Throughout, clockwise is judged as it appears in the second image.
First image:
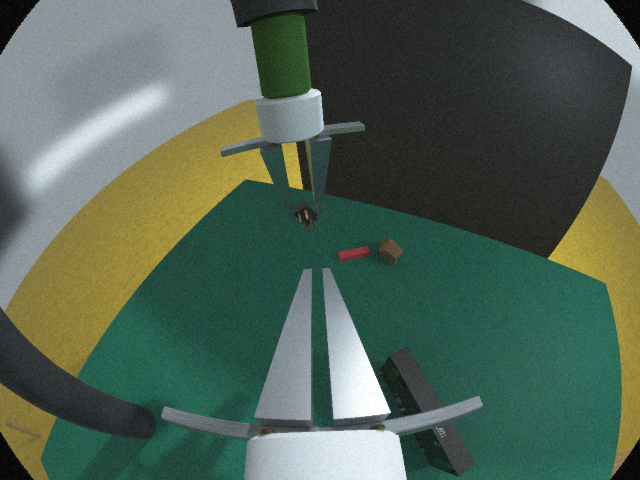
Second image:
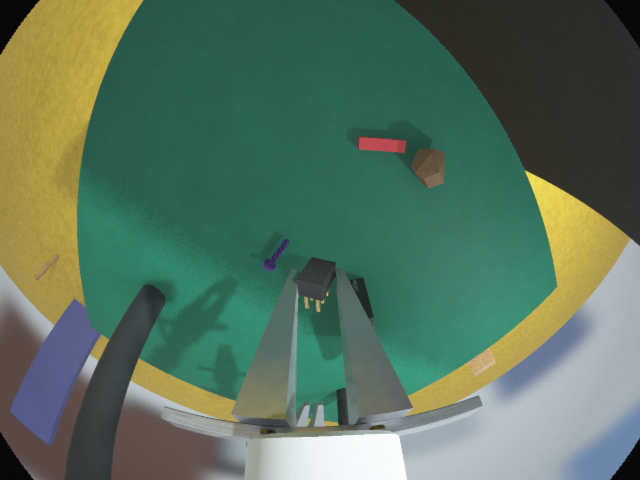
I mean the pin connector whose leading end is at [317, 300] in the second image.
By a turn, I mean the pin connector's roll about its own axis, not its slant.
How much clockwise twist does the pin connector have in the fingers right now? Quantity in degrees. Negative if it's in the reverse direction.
23
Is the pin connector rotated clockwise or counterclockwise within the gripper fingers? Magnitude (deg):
Clockwise, 23°
